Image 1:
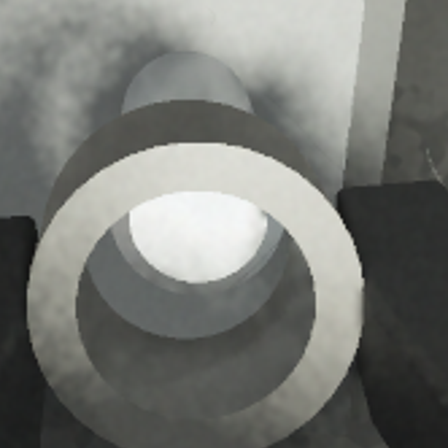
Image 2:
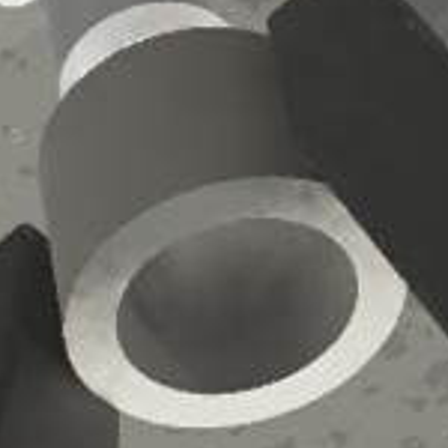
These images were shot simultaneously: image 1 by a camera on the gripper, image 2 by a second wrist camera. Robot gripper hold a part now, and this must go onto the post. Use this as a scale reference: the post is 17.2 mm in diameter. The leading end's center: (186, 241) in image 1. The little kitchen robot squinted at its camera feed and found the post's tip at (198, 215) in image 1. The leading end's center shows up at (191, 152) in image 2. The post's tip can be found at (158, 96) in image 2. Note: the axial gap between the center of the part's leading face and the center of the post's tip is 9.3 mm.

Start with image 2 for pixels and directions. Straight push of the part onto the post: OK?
No. Move the part 1.2 mm left and 0.5 mm away from the camera. Then slide it straight on.
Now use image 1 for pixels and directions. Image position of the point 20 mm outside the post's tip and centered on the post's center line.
(205, 275)
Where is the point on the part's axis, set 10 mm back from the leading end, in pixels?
(191, 274)
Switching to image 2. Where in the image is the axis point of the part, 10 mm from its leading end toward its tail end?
(215, 232)
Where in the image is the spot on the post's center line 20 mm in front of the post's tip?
(206, 247)
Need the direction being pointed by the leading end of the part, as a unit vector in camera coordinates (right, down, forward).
[-0.18, -0.63, 0.76]
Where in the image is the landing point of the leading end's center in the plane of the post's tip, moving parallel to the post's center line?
(170, 87)
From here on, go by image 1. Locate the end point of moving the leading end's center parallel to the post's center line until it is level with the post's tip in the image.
(184, 216)
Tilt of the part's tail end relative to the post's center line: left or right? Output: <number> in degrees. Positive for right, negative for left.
1
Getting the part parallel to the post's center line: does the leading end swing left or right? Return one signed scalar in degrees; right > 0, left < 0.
1
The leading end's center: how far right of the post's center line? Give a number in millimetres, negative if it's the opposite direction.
-1.3
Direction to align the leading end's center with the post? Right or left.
right
